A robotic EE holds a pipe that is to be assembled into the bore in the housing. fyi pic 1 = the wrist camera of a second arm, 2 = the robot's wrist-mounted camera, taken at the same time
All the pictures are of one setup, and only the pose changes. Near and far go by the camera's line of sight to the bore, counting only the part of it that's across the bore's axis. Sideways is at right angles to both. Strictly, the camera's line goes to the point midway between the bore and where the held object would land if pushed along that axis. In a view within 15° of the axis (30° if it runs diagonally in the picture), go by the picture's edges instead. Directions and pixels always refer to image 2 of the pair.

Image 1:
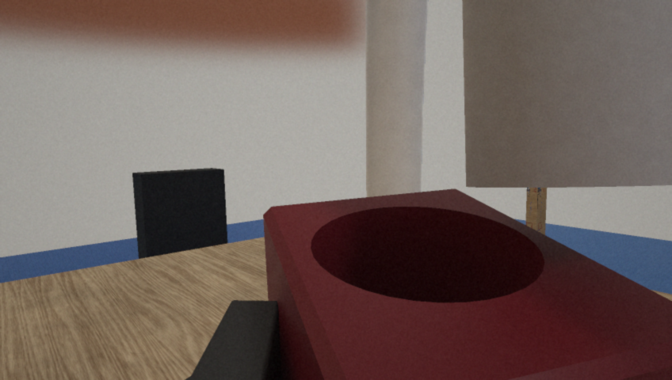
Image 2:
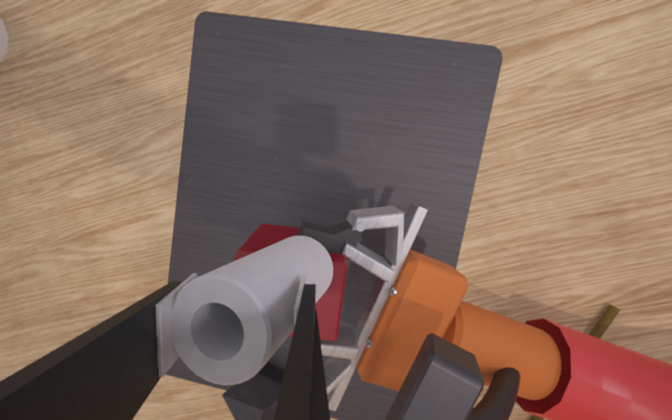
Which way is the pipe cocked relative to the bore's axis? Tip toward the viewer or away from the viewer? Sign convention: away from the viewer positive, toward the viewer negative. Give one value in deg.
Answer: 1

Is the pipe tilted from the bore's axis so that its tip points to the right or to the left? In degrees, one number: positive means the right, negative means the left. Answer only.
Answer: 16

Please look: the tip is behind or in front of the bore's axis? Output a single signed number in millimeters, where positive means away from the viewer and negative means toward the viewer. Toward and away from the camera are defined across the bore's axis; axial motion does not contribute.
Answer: -21

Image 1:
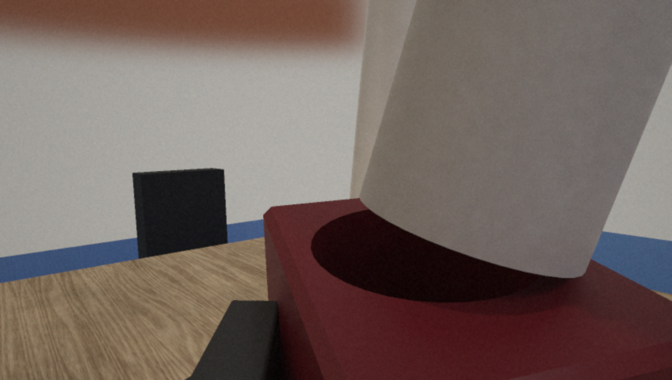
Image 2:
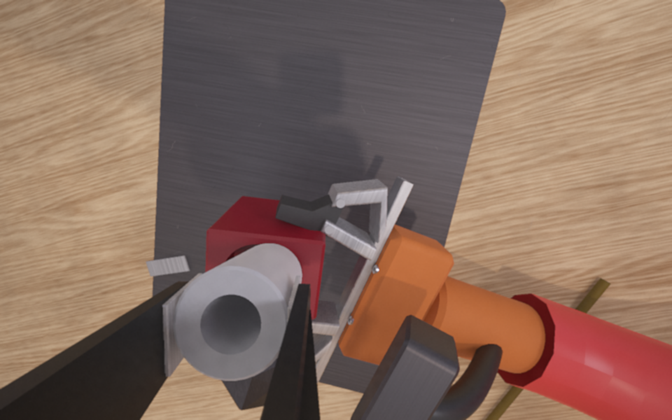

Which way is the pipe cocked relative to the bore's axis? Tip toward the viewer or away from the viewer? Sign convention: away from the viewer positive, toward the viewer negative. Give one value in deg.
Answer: 16

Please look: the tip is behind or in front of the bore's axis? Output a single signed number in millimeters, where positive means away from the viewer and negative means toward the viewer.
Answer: -5
